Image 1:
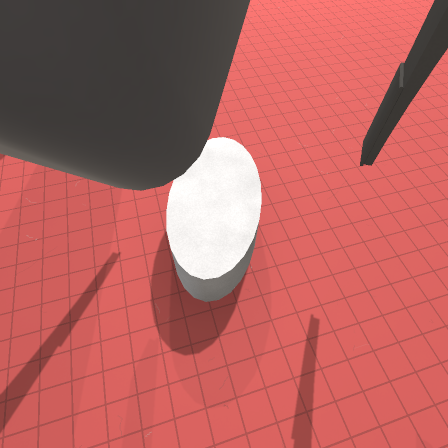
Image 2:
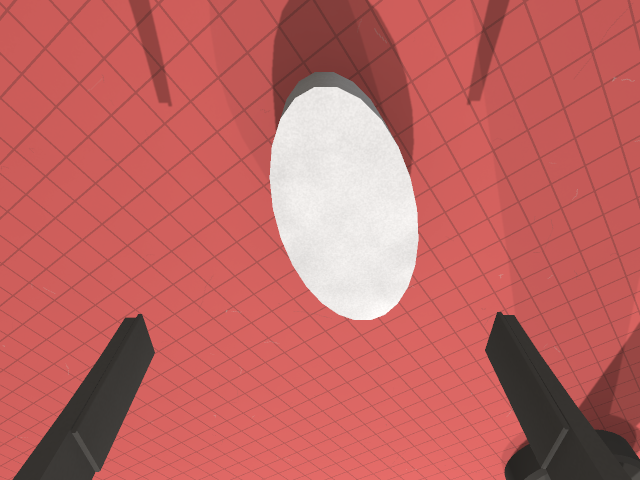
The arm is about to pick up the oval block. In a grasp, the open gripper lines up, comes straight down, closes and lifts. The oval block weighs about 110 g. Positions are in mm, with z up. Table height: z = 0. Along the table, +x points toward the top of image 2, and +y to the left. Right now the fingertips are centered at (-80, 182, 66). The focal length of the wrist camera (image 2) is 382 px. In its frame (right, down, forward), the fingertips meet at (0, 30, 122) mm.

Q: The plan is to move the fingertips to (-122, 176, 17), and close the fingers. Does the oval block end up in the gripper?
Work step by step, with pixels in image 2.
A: Open fingertips: (218, 322) and (443, 321)
Their height above the table: 17 mm
Way in: clear.
Between the pads: nothing. They close 4 mm to the side of it.
Answer: No.

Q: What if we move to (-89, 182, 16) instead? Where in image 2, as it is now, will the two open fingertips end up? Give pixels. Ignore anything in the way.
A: (196, 265) and (442, 263)

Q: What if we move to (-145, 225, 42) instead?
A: (109, 397) and (345, 395)

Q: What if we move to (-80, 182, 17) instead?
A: (191, 249) and (446, 248)

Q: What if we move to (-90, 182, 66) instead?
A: (156, 355) and (483, 353)
